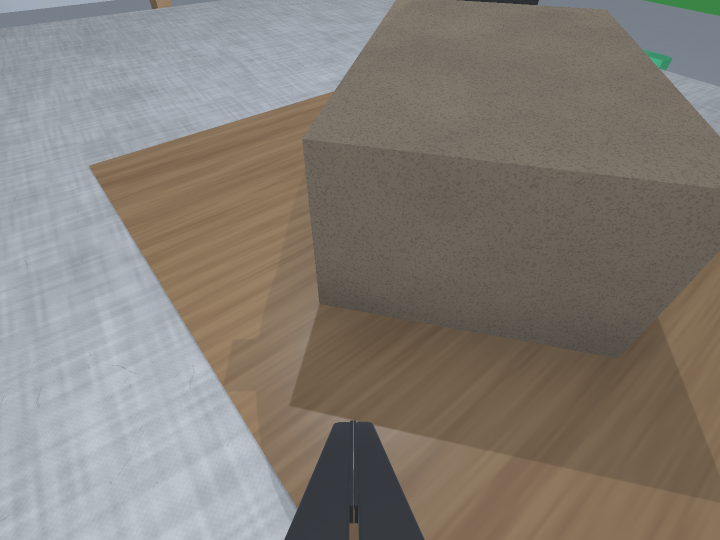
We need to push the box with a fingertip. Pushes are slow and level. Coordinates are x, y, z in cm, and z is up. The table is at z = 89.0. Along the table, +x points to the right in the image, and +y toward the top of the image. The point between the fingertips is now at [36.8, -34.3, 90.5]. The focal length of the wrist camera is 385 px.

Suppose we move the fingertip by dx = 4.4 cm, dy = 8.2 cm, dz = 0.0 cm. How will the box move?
It slides along with almost no turn.

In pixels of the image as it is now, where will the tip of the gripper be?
[442, 263]

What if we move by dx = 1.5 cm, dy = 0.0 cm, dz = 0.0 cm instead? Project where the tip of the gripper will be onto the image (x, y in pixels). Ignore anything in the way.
[395, 427]

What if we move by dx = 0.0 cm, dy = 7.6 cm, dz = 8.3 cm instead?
[355, 101]

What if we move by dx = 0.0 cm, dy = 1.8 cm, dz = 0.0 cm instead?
[353, 381]

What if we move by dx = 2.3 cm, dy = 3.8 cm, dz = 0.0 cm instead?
[409, 338]
